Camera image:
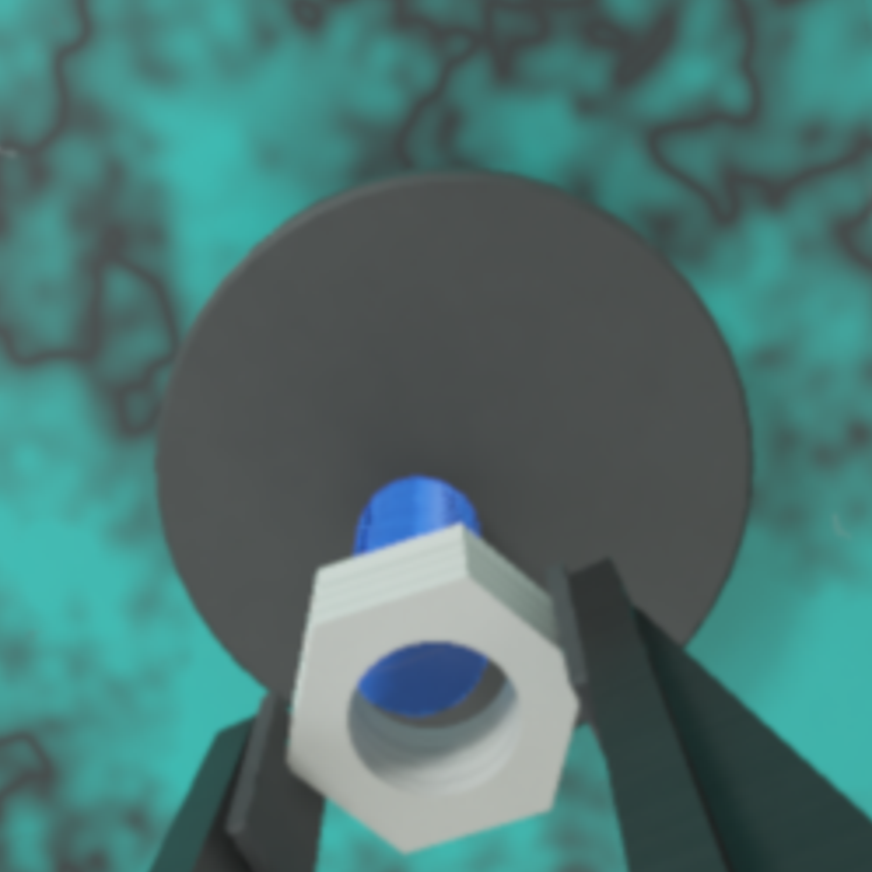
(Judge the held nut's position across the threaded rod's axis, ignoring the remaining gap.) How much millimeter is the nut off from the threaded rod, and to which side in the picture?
1.7 mm to the right
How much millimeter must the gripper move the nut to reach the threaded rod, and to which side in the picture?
1.7 mm to the left
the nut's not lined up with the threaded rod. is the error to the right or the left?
to the right
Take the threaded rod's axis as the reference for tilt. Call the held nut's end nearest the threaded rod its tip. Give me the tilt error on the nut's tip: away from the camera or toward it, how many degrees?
Toward the camera, 4°
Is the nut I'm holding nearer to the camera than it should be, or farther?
It's nearer than it should be.
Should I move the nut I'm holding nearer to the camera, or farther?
I should move it farther.
